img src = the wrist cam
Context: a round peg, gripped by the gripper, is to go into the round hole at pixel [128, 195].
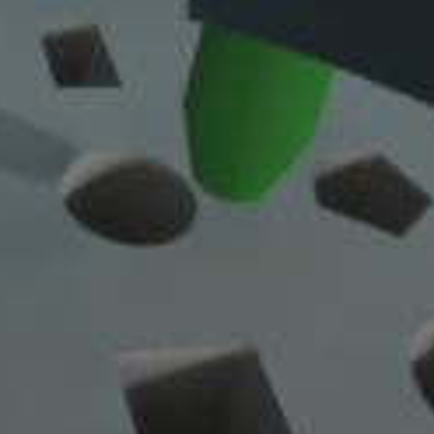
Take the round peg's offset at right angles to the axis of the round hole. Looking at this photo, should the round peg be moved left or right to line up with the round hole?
It should be moved left.

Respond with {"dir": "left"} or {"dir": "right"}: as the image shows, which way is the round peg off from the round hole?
{"dir": "right"}
